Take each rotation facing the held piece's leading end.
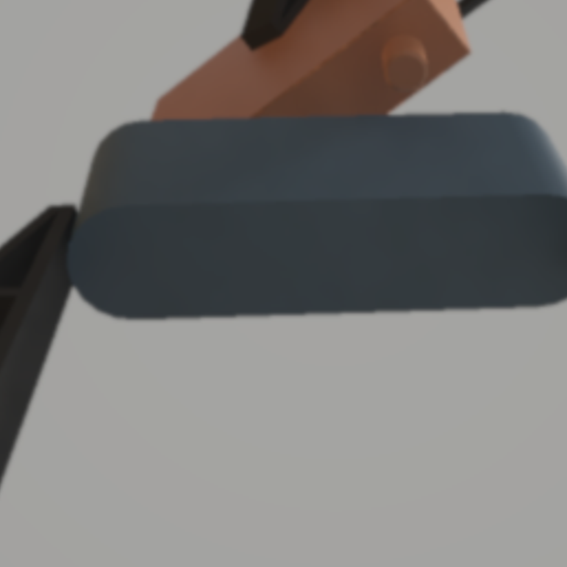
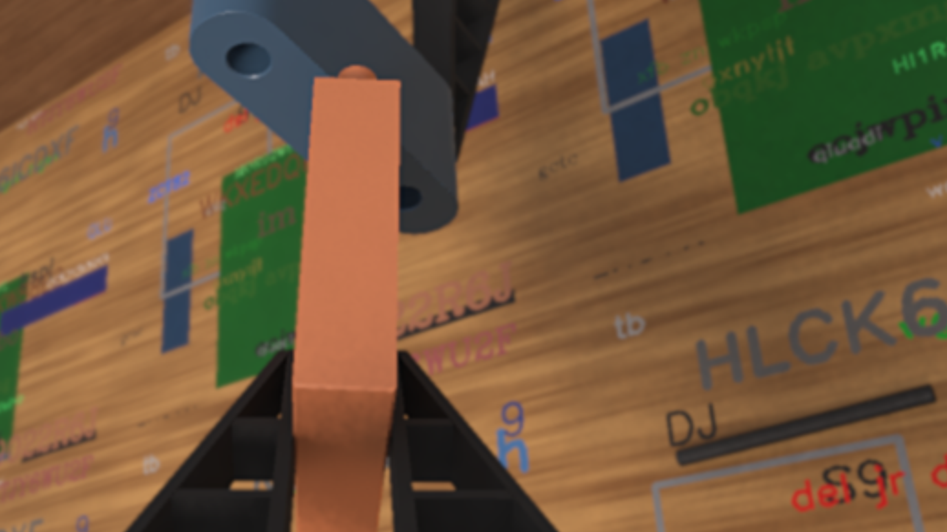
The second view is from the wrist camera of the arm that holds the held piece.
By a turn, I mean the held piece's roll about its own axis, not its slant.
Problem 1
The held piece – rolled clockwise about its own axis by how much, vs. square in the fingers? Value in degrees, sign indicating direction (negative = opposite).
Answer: -1

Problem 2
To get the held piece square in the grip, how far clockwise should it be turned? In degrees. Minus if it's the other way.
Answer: +1

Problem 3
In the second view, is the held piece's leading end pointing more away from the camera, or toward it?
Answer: Away
